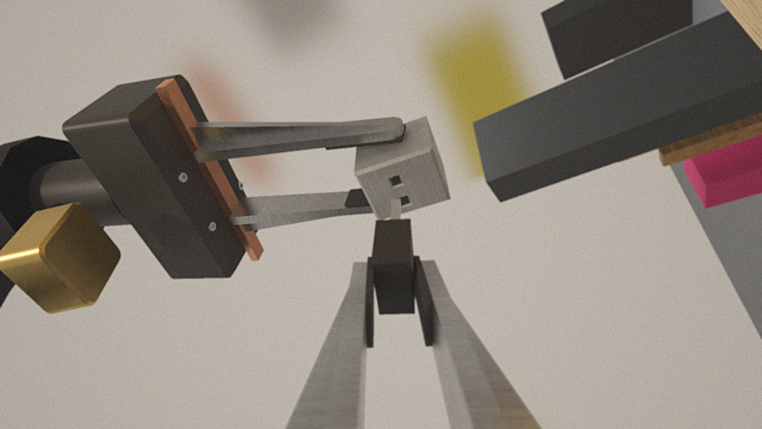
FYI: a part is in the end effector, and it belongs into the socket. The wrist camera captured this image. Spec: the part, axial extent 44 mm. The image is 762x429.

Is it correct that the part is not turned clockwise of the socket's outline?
No
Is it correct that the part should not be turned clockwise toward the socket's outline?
Yes
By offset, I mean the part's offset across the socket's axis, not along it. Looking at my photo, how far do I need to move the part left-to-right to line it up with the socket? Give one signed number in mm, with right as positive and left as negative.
+1.6 mm
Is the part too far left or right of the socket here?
left
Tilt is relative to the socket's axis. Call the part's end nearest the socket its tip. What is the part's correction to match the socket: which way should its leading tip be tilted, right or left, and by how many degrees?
Left, 3 degrees
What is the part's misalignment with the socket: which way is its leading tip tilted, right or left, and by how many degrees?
Right, 3 degrees
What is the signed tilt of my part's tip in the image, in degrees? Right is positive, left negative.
3°
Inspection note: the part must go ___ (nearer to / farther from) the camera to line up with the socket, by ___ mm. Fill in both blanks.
Farther from, 3.7 mm
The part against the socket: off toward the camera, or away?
toward the camera
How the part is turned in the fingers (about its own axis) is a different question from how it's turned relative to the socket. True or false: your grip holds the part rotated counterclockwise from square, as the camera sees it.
True
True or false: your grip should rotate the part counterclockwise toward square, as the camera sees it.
False
